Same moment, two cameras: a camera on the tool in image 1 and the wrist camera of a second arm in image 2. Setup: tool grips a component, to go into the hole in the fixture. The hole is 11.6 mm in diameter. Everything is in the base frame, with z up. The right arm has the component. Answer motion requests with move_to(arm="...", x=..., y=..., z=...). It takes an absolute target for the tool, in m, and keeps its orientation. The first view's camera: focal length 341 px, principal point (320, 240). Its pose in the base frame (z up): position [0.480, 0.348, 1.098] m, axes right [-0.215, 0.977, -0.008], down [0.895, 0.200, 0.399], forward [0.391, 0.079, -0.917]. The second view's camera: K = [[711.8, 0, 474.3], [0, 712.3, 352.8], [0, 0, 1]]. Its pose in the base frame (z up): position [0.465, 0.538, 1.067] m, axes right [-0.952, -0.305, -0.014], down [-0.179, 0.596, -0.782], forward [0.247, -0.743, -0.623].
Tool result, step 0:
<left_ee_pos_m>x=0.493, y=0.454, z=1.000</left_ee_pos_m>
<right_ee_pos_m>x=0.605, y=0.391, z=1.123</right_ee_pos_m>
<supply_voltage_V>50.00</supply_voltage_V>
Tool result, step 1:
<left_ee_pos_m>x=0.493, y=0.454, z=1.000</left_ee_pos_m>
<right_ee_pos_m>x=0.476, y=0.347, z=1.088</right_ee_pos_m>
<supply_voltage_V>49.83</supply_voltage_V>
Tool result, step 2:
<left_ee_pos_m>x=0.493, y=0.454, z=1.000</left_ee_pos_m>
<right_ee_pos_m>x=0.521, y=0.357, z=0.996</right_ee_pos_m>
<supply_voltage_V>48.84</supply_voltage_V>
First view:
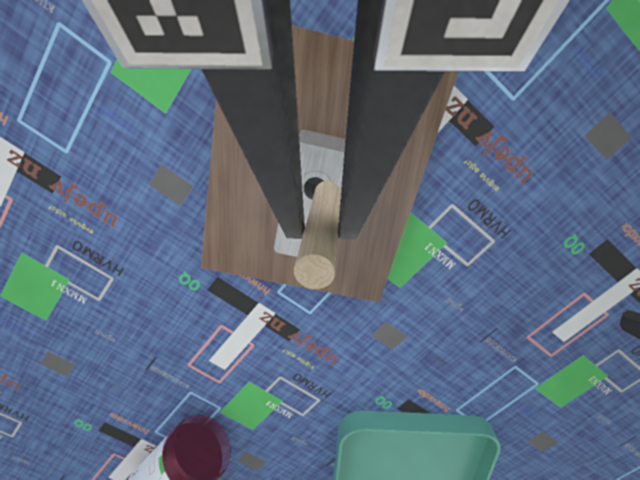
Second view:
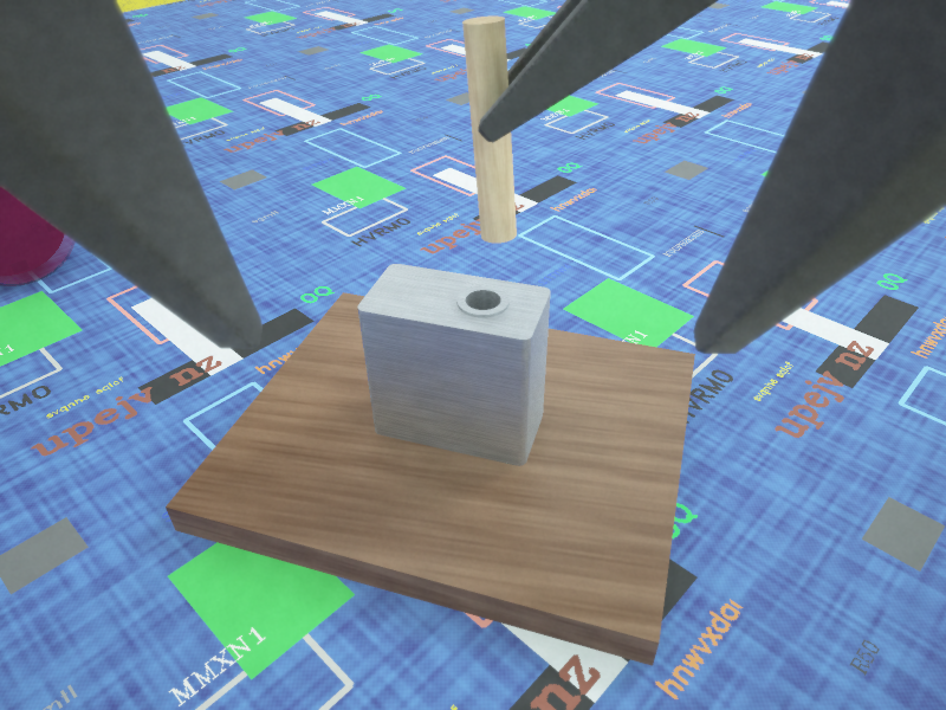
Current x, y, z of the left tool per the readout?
x=0.493, y=0.454, z=1.000
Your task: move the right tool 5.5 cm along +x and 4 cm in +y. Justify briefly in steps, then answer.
Now at x=0.521, y=0.357, z=0.996
Move by x=0.055, y=0.040, z=0.000
x: 0.521 + 0.055 = 0.576
y: 0.357 + 0.040 = 0.397
z: 0.996 + 0.000 = 0.996
Answer: move_to(arm="right", x=0.576, y=0.397, z=0.996)
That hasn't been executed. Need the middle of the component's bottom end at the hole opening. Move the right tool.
move_to(arm="right", x=0.527, y=0.353, z=0.969)
